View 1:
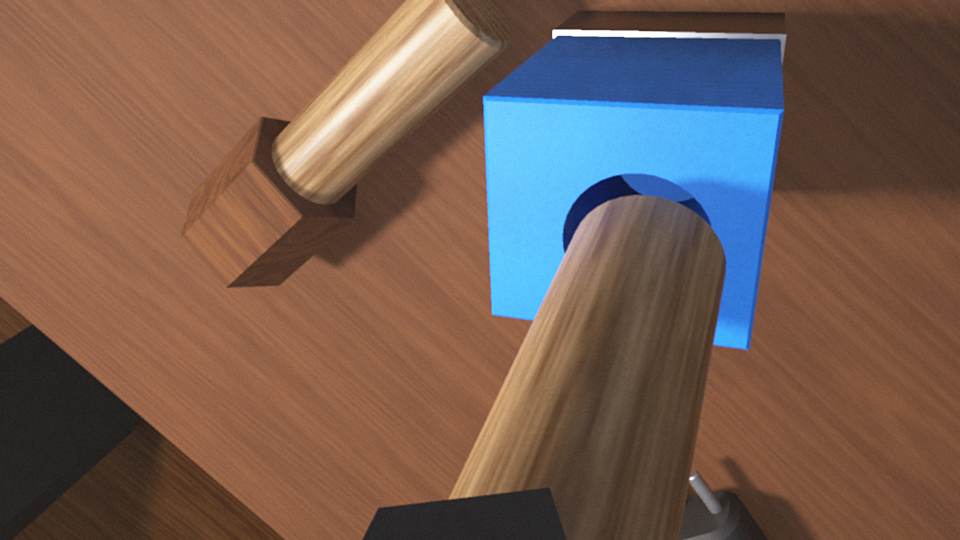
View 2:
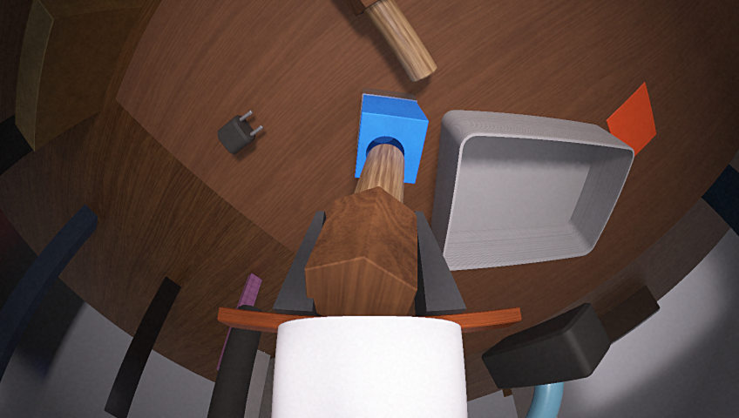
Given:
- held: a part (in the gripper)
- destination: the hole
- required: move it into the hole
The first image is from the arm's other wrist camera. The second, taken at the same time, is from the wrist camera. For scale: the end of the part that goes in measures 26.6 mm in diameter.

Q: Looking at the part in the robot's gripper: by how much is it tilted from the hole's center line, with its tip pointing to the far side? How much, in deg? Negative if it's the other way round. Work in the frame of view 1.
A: -8
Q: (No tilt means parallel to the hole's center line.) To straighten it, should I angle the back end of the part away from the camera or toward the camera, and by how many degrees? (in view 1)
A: Toward the camera, 8 degrees
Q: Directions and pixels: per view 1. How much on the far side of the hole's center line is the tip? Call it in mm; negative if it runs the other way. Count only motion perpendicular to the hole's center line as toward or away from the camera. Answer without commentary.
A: -1.0
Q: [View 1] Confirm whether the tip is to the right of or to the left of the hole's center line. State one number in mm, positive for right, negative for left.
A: 2.6
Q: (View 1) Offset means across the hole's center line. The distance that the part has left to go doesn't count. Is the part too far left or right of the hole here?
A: right
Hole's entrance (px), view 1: (636, 244)
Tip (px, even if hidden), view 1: (647, 258)
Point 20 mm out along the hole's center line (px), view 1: (617, 297)
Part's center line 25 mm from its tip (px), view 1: (617, 350)
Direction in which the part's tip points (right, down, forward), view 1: [0.34, -0.56, 0.75]
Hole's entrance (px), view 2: (385, 154)
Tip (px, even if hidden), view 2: (385, 161)
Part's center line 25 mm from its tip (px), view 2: (382, 177)
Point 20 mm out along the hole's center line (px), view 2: (386, 166)
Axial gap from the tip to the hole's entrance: 5.9 mm
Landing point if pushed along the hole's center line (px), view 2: (385, 157)
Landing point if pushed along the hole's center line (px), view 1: (651, 244)
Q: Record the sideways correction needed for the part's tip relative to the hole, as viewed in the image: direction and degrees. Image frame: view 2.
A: Left, 7°
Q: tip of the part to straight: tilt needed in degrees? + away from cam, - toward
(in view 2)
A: -4°
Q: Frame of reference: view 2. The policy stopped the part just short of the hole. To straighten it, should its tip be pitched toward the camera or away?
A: Its tip should be pitched toward the camera.
